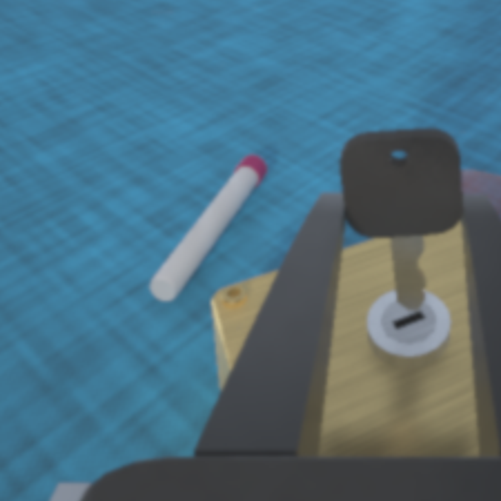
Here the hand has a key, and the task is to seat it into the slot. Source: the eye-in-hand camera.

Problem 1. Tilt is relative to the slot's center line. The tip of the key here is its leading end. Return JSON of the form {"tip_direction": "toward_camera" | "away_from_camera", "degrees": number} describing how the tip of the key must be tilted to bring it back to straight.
{"tip_direction": "toward_camera", "degrees": 2}
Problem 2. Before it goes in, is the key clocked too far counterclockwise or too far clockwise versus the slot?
clockwise
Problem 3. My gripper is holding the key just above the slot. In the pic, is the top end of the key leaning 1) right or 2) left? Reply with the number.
2
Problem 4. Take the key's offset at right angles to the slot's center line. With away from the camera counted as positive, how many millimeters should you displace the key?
2 mm
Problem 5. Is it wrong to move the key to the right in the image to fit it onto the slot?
Yes
